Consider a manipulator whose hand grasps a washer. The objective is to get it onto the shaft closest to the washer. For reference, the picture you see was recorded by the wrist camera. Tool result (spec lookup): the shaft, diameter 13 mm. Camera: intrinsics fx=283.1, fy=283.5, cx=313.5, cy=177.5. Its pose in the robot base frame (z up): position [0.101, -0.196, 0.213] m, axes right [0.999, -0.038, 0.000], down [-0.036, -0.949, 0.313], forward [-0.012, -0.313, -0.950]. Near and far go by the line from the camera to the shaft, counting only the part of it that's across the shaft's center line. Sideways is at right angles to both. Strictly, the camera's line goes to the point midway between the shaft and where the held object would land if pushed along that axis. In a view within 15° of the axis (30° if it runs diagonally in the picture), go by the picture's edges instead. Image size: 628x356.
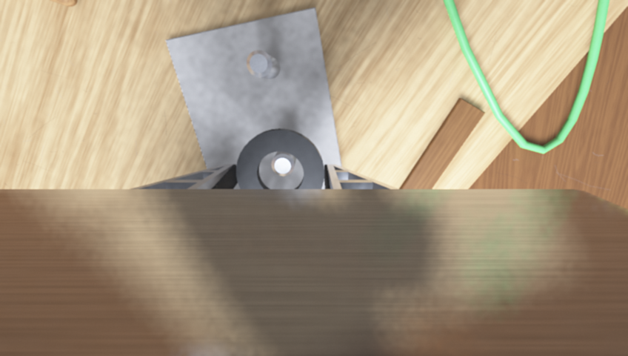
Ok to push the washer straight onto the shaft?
Yes. It's lined up and straight, so guide it straight on.
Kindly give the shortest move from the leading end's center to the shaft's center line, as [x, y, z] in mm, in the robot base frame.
[-0.1, 1.0, 0.0]
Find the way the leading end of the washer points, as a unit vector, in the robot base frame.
[0.00, 0.00, -1.00]
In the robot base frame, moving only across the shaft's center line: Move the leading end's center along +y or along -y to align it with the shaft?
+y
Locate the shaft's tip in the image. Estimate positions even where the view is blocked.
(282, 166)
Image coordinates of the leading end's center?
(281, 171)
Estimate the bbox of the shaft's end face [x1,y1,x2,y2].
[274, 158, 290, 173]
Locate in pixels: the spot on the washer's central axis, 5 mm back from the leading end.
(280, 174)
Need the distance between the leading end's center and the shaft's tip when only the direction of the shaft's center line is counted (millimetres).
6.7 mm
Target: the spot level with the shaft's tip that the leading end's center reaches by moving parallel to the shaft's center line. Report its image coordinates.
(282, 167)
